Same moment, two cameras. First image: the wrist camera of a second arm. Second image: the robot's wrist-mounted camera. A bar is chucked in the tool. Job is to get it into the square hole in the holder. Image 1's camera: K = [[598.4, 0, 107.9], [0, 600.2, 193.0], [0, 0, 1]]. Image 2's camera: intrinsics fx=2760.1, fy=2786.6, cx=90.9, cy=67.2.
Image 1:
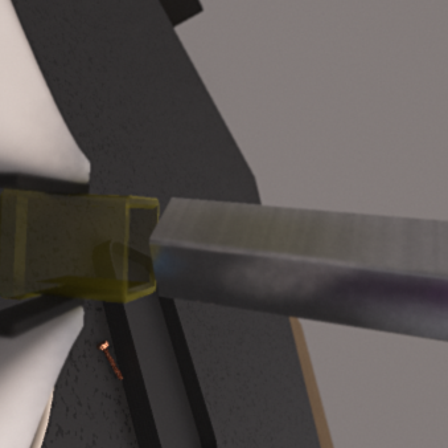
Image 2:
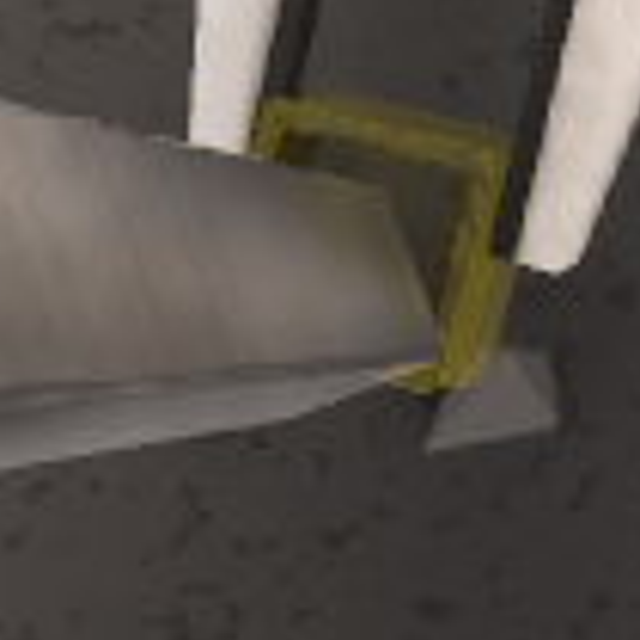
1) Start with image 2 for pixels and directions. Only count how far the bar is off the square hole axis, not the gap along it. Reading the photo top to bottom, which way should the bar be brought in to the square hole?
Toward the top

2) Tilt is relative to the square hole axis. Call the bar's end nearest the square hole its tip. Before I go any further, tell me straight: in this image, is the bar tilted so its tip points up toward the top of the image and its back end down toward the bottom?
No

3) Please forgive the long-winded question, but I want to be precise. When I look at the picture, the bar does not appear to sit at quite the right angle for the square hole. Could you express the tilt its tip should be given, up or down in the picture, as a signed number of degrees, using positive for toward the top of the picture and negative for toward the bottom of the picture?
+3°

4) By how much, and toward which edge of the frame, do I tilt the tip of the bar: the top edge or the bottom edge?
3° toward the top edge

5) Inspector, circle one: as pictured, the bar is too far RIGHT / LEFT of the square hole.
Left

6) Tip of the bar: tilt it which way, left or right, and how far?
2° to the left

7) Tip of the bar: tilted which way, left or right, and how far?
2° to the right

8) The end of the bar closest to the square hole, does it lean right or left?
It leans right.
